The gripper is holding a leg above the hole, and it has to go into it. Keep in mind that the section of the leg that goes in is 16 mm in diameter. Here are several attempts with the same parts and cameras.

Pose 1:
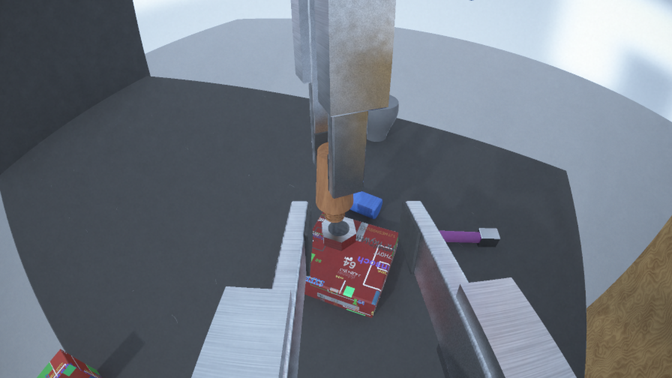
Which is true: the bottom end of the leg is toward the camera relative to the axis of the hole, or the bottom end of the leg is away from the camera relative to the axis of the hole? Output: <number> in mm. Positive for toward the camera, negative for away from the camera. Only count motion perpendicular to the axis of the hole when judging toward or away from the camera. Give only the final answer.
-2.2

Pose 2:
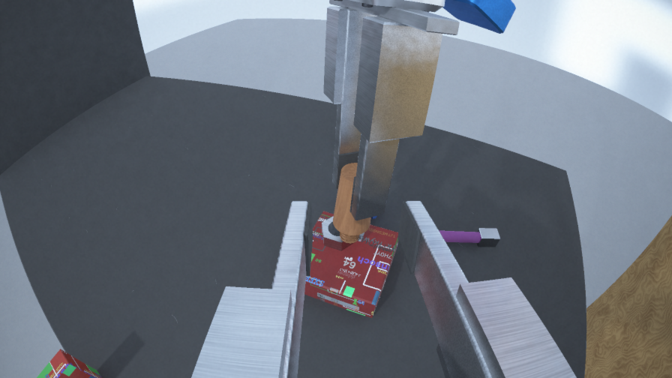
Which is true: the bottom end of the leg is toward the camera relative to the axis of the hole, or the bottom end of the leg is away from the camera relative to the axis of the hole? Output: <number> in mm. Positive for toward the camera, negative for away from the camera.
8.7

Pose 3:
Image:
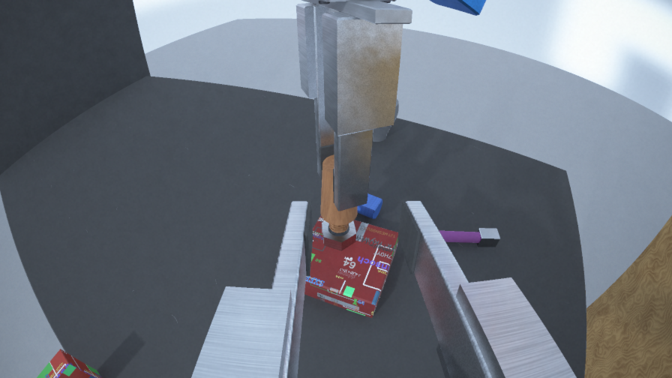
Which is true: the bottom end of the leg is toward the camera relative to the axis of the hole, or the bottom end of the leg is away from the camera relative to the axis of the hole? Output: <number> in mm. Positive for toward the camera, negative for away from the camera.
0.0

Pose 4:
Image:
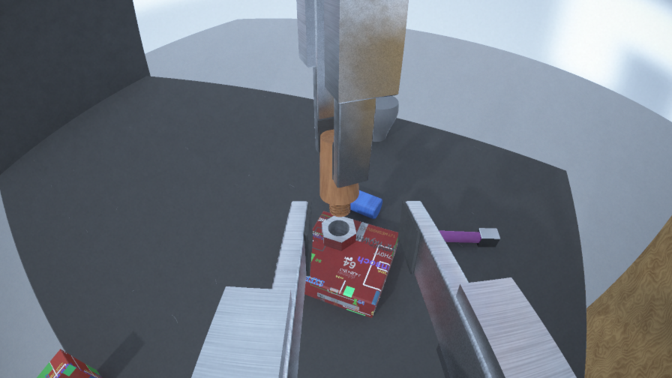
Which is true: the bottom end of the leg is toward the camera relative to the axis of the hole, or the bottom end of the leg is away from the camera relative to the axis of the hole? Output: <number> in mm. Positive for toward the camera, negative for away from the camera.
2.0

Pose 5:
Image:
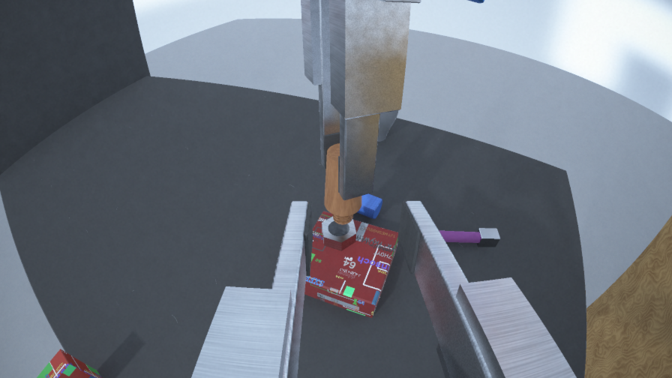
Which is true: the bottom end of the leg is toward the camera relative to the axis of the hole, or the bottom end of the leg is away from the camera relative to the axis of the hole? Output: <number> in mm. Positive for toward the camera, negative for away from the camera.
-1.4
